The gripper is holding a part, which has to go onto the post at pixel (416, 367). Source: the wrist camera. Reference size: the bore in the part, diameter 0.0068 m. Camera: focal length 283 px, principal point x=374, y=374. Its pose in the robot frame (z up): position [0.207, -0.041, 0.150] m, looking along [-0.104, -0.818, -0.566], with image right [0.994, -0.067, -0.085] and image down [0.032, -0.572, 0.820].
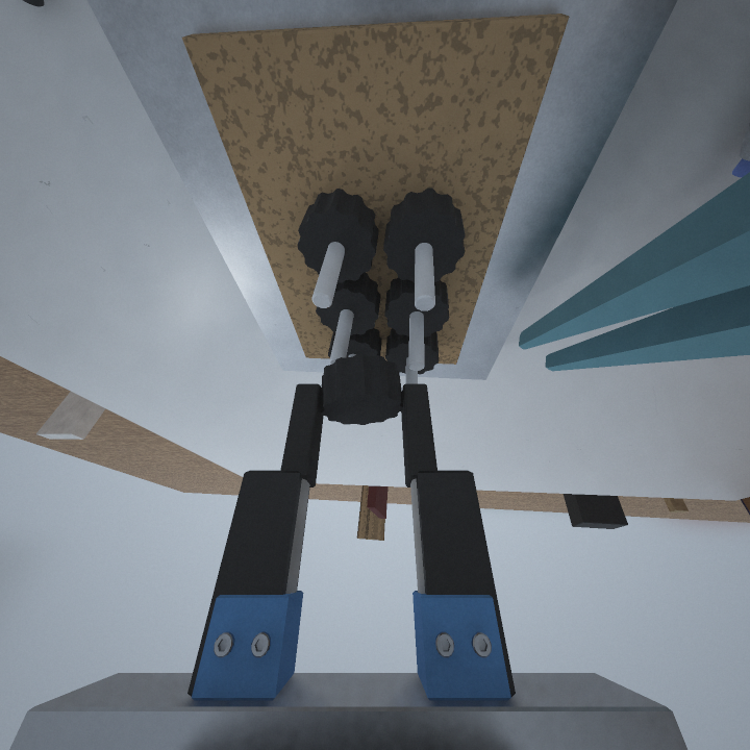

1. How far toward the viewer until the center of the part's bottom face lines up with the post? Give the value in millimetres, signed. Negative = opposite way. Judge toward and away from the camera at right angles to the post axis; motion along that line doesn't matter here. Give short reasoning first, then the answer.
Leading end at x=360, y=375, post at x=416, y=367
Gap along the axis ≈ 7.7 mm
Pushed straight on, it lands at x=363, y=359
Its miss has a component of 3.9 px toward the viewer
Scale that way ≈ 1.49 px/mm
Offset = 3.9 / 1.49 = 2.6 mm
So: -2.6

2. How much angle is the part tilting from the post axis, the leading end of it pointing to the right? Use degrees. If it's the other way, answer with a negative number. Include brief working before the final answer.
Leading end at x=360, y=375
10 mm back along its center line: x=362, y=398
If it were straight, that would be at x=357, y=397
The difference has a component of 4.2 px to the right
At about 2.69 px/mm, that's 4.2 / 2.69 = 1.6 mm
Its back end leans asin(1.6 / 10) = 9° that way, so its leading end points to the left
So: -9

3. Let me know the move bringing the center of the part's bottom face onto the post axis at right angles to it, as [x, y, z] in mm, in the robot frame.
[21.6, -4.0, 0.0]

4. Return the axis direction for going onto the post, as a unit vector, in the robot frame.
[0.00, 0.00, -1.00]

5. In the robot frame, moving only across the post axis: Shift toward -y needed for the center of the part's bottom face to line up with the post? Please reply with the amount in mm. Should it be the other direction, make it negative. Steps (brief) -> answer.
Move to the right ≈ 21.9 mm, along [1.00, -0.07, 0.00]
Move away from the viewer ≈ 2.6 mm, along [-0.07, -1.00, 0.00]
y: 21.9 × -0.07 + 2.6 × -1.0 = -4.1 mm
So: 4.1
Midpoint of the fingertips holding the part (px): x=362, y=393
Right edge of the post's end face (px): x=423, y=367
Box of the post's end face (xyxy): [409, 363, 423, 370]
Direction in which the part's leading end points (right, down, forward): [-0.07, -0.88, 0.48]
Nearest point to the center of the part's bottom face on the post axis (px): x=416, y=382
